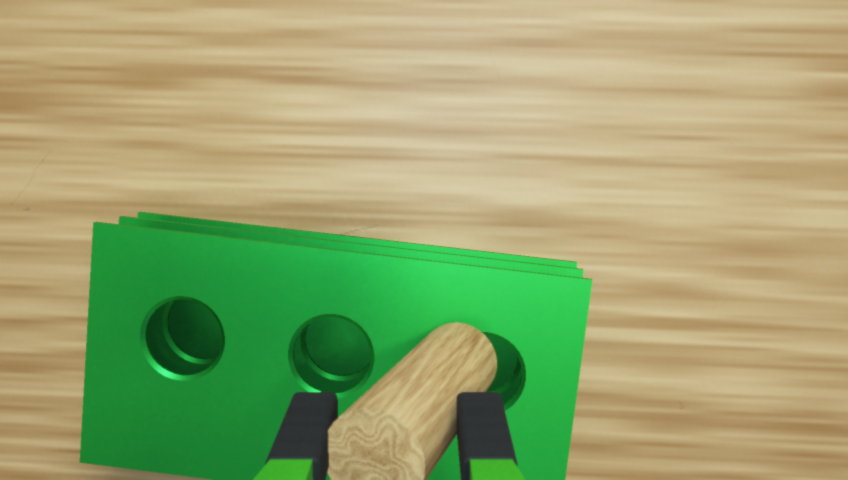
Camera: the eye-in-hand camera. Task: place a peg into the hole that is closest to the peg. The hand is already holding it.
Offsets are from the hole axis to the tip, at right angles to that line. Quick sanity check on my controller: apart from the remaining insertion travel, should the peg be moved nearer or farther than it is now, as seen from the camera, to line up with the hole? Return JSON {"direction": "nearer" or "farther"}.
{"direction": "farther"}

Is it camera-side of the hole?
Yes.

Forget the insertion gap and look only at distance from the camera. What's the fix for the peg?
Move it away from the camera.

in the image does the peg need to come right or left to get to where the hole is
right

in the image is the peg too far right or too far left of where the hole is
too far left

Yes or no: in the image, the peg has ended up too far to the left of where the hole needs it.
Yes

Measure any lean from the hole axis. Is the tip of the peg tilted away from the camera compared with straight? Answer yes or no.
no

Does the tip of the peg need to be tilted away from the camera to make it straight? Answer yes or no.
yes

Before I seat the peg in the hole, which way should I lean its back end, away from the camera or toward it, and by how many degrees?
Toward the camera, by 2.2 degrees.

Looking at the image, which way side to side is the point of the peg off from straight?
Right

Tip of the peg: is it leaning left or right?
Right.

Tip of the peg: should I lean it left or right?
Left.
